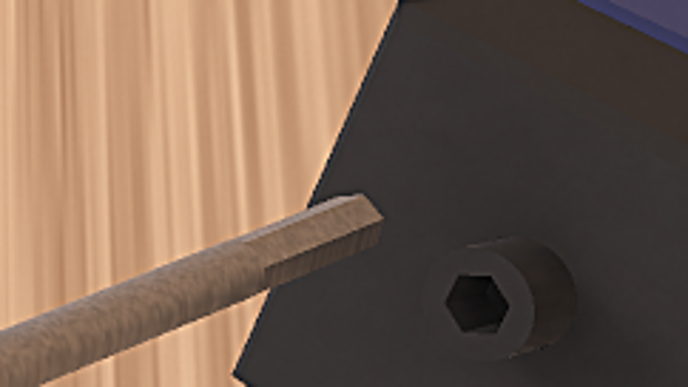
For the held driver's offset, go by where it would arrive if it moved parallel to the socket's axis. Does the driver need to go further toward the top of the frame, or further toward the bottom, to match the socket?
Further toward the bottom
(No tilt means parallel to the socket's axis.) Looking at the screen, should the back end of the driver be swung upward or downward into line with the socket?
upward
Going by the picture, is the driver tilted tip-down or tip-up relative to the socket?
tip-up
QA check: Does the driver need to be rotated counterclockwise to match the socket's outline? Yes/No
No
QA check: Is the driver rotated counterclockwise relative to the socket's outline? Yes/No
Yes
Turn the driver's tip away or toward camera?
away
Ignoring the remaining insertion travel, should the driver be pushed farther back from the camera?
No.
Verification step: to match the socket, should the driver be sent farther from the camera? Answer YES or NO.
NO
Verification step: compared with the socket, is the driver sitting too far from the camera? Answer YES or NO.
YES
